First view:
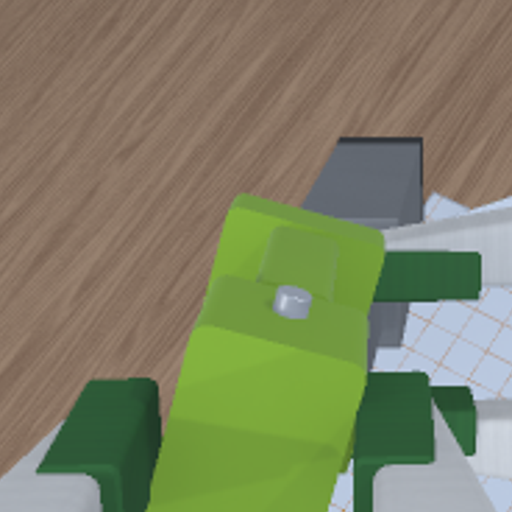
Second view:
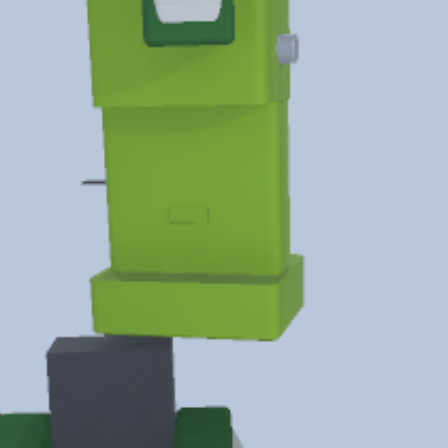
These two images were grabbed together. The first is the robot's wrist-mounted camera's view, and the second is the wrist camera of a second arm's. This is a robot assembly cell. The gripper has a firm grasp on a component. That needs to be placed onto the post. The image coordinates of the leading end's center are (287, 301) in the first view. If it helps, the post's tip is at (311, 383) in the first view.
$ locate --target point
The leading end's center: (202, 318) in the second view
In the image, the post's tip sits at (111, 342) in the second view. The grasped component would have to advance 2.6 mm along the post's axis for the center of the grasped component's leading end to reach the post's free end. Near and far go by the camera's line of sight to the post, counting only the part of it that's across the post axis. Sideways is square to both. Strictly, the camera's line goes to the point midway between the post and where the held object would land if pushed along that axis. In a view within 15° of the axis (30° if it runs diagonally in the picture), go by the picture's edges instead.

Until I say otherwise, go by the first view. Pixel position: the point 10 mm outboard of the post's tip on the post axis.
(301, 411)

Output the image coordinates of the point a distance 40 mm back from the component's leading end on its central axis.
(261, 414)

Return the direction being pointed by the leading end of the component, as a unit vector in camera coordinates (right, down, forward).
[-0.04, -0.26, 0.96]

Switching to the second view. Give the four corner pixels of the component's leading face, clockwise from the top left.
(89, 334), (140, 299), (305, 304), (278, 342)

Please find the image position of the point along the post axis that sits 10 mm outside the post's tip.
(108, 276)

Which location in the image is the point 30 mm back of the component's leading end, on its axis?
(195, 118)

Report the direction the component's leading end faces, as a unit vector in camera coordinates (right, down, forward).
[0.03, 0.97, 0.23]

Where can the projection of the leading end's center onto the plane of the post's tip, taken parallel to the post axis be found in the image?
(203, 335)

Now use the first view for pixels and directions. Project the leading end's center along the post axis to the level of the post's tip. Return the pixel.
(289, 295)

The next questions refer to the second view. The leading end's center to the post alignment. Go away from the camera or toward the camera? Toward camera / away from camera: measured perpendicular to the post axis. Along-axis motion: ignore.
Toward

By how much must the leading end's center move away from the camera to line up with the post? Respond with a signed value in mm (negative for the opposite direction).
-2.3

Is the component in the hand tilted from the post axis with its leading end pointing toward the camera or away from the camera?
Away

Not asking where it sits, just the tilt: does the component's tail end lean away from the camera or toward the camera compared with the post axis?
Toward

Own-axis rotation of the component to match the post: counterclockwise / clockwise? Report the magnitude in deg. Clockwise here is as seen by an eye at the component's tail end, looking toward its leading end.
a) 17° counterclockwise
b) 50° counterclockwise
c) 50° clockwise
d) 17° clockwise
a

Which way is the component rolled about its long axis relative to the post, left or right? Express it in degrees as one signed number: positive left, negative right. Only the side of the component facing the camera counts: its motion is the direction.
17

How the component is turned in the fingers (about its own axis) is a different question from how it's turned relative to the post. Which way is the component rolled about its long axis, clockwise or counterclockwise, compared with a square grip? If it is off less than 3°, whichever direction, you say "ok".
Clockwise

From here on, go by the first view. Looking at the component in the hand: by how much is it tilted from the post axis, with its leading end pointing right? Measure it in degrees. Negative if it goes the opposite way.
-4
